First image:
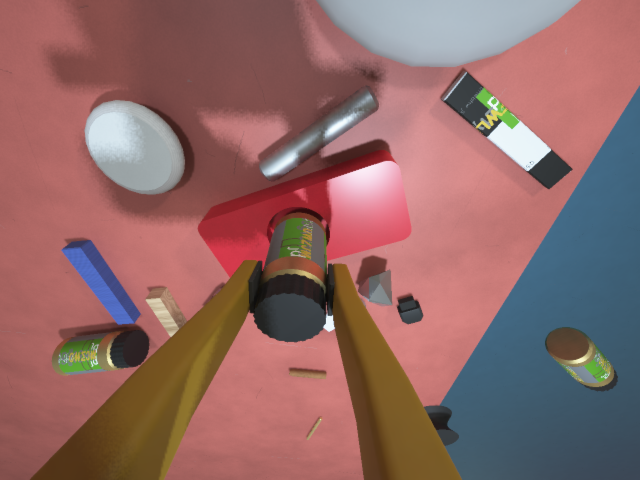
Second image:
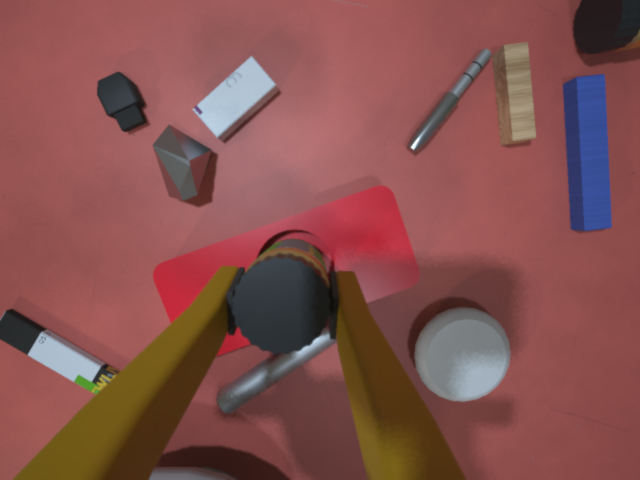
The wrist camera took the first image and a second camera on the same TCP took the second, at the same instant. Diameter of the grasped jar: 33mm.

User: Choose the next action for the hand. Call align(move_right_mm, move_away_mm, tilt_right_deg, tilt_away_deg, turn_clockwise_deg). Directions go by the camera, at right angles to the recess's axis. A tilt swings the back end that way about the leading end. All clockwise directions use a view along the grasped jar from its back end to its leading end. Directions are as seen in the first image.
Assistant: align(-0.9, 1.0, 0, 0, 0)
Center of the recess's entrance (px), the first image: (298, 235)
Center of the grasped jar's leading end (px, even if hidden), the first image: (300, 234)
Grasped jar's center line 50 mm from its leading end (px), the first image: (293, 289)
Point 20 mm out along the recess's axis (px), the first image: (296, 253)
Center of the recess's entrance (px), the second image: (295, 269)
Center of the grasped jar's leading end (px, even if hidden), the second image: (293, 270)
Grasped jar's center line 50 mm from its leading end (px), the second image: (285, 293)
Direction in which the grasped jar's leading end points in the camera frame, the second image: [-0.02, -0.08, 1.00]
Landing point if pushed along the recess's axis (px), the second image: (293, 270)
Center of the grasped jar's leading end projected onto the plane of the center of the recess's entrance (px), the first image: (300, 234)
